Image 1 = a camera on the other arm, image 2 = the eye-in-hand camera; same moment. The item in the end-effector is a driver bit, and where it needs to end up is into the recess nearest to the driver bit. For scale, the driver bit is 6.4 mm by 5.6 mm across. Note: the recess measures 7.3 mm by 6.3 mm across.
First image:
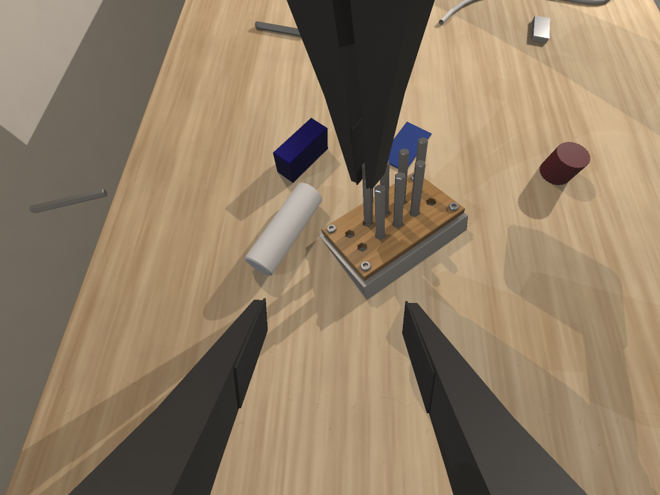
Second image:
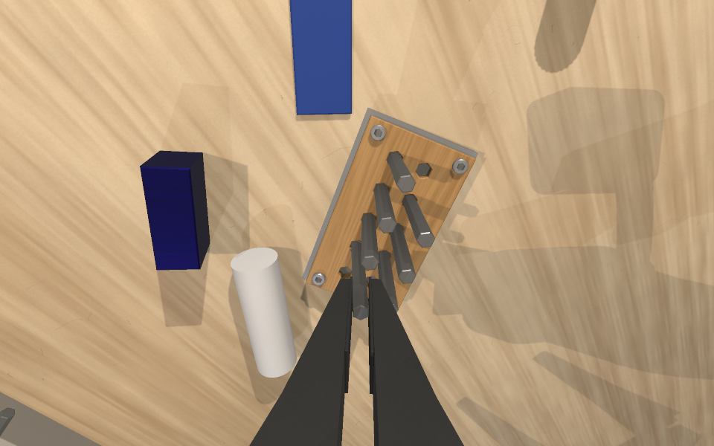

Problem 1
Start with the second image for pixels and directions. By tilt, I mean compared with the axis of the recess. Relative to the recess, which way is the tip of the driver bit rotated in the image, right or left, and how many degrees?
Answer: Left, 2 degrees

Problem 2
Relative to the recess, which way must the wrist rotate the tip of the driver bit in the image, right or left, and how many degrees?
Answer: Right, 2 degrees

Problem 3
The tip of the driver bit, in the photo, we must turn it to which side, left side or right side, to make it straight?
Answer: right

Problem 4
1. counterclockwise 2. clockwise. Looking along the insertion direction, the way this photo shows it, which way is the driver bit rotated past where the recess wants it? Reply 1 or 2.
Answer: 1

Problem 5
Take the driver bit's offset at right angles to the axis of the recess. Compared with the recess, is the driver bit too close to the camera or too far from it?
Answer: Too close
